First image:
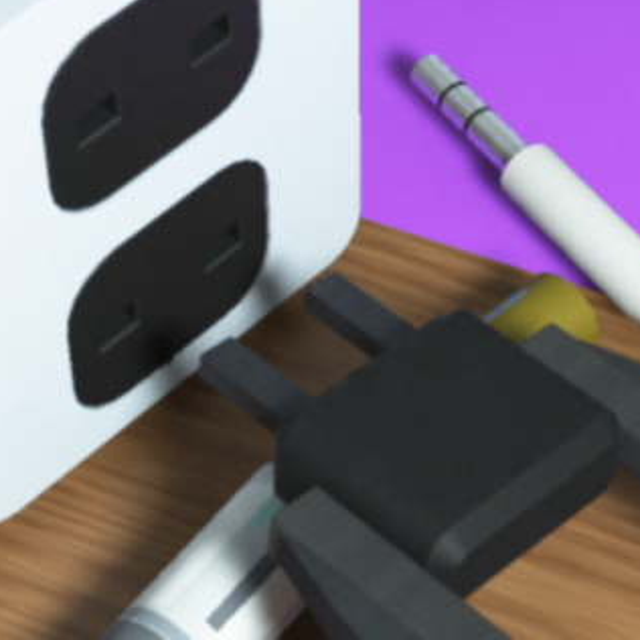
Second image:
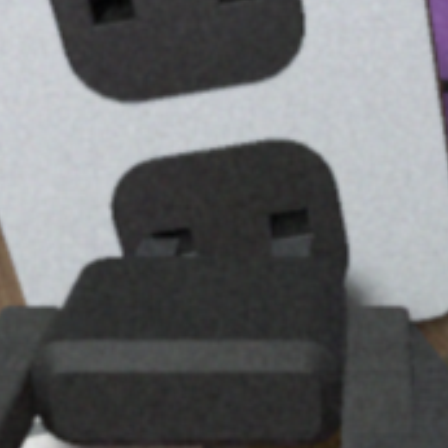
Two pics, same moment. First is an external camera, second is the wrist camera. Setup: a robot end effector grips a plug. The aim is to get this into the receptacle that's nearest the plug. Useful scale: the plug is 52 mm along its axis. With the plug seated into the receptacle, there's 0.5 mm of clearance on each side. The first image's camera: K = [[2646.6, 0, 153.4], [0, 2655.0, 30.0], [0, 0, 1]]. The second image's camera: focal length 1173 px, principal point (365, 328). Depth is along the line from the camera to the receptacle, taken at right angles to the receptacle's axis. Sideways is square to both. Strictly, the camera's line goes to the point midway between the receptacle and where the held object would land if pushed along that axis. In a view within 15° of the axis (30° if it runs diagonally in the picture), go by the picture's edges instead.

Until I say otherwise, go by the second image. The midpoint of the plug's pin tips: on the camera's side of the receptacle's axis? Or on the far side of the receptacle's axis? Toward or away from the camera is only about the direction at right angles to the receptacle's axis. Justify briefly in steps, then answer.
The second image: tip at (227, 248), receptacle at (231, 234)
The first image: tip at (265, 320), receptacle at (172, 285)
Let g be the gap along the axis, d the offset away from the second image's camera, and s the offset to the right in the second image
s ≈ -0.1 mm
In the second image it looks 2.5 mm out along the axis: 0.4 g + 0.92 d = 2.5
In the first image it looks 14.0 mm out along the axis: 0.87 g + 0.28 d + 0.41 s = 14.0
Solving: g = 17.7 mm, d = -5.0 mm
=> Camera's side
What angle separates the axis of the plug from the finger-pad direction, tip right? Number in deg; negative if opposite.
0
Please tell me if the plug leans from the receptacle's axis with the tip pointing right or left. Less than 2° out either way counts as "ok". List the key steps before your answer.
Tip at (227, 248)
50 mm back along its center line: (187, 399)
If it were straight, that would be at (187, 399)
The difference has a component of 0.0 px right
At about 7.69 px/mm, that's 0.0 / 7.69 = 0.0 mm
Its tail end leans asin(0.0 / 50) = 0° that way
=> ok
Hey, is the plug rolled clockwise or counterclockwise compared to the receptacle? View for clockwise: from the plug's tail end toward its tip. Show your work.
Across its tip, its midline runs from (143, 248) to (311, 248)
Matched to the receptacle, that would run from (146, 261) to (309, 235)
So it's rolled about 10° clockwise
=> Clockwise
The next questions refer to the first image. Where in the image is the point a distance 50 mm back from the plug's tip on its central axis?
(527, 515)
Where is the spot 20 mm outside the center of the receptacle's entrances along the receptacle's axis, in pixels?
(266, 356)
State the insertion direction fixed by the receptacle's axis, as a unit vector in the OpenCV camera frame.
[-0.69, -0.47, 0.55]
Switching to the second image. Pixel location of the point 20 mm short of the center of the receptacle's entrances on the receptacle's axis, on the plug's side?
(219, 279)
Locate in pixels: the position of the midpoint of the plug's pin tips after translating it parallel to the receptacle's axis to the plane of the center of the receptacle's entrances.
(237, 210)
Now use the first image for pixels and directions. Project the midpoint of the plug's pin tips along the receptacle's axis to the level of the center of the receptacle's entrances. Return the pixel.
(181, 257)
